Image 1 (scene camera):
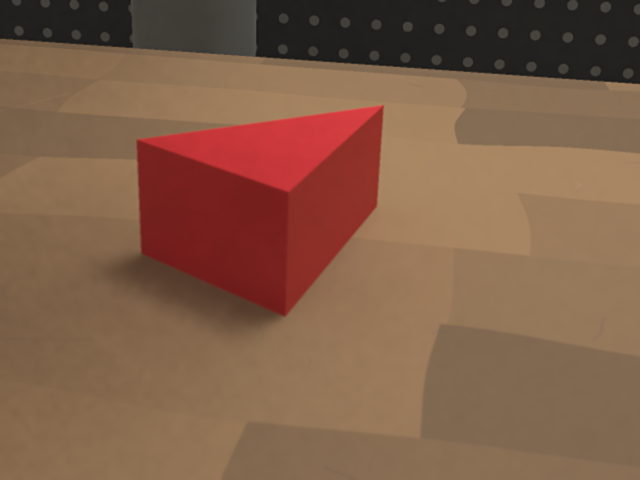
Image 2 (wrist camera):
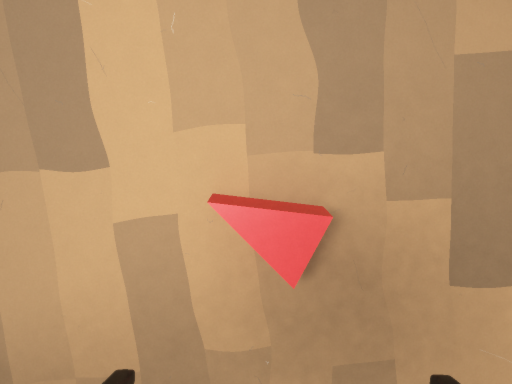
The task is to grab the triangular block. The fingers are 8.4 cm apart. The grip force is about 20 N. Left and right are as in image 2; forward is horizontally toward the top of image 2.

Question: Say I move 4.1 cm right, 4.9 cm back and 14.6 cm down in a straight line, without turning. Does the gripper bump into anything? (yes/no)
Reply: no
